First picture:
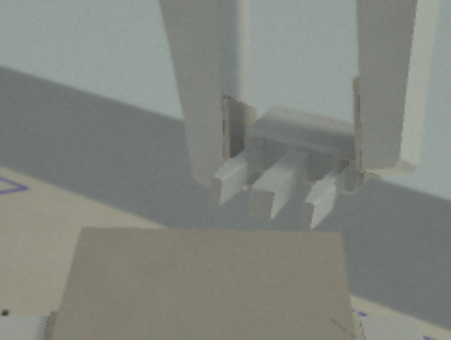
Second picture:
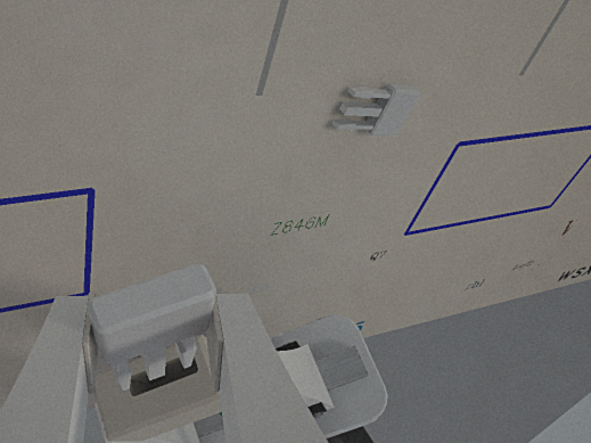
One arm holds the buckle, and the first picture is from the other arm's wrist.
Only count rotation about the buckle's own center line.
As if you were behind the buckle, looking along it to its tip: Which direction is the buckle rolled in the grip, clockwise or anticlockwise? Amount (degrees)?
20 degrees anticlockwise
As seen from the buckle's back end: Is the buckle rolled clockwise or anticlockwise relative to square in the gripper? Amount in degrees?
20 degrees anticlockwise
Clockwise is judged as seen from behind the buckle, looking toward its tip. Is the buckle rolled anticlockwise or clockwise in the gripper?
Anticlockwise
